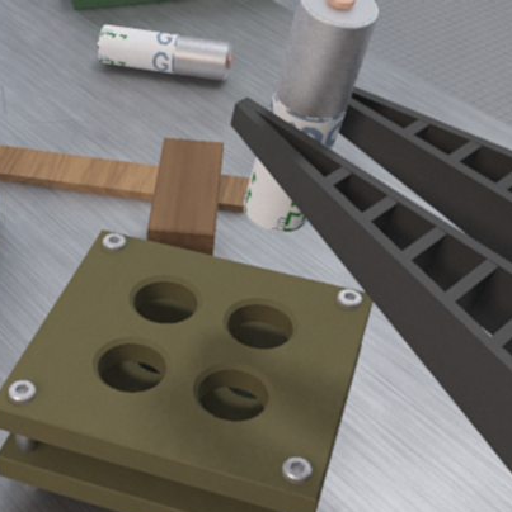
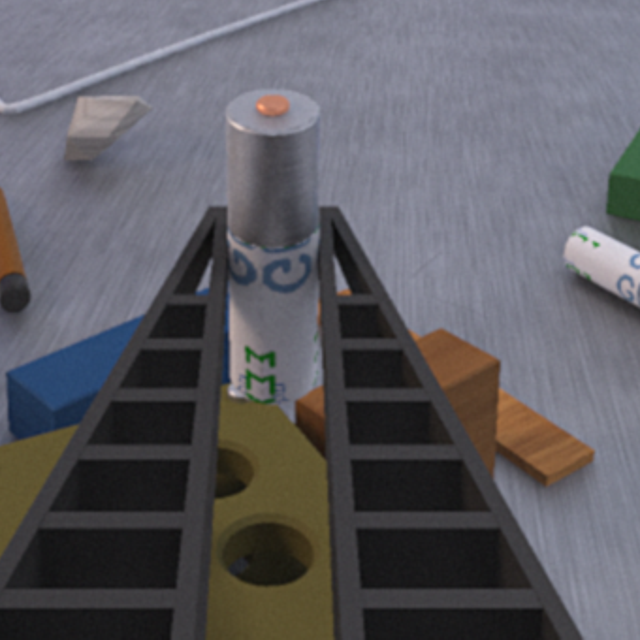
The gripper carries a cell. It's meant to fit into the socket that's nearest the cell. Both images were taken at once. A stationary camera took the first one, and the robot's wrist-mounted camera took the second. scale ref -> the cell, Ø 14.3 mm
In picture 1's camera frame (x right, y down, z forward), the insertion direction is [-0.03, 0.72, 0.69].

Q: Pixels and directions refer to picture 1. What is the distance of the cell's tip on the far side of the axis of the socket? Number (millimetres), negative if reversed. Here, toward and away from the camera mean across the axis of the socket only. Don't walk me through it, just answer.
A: 0.9
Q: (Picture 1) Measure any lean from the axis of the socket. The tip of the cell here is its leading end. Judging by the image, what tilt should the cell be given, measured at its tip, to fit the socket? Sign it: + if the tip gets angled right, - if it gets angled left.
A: 7°
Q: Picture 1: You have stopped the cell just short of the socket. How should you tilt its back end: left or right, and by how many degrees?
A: Left, 7°
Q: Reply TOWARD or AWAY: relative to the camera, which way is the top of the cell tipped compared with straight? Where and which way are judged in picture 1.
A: TOWARD
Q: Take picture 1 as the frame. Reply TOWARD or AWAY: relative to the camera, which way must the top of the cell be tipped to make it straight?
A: AWAY
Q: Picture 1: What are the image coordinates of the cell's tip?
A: (276, 210)
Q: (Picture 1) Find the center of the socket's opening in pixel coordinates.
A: (260, 322)
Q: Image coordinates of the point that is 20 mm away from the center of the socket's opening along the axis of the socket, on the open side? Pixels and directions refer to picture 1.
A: (270, 257)
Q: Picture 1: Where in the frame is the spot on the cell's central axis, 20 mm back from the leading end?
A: (298, 137)
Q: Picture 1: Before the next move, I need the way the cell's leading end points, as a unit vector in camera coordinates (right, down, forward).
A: [-0.13, 0.63, 0.77]
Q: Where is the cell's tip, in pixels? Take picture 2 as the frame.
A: (273, 375)
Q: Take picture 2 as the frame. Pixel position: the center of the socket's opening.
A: (268, 548)
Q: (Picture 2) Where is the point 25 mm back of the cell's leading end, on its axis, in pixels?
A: (273, 249)
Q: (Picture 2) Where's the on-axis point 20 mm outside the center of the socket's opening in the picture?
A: (269, 444)
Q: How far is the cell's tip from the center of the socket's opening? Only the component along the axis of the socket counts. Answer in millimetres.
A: 32.4 mm
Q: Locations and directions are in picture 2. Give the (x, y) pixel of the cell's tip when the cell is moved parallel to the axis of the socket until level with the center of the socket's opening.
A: (271, 545)
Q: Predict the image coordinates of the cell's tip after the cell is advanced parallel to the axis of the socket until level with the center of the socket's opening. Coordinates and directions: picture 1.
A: (259, 320)
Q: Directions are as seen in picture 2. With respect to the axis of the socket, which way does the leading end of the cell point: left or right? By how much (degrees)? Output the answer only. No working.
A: 1° right
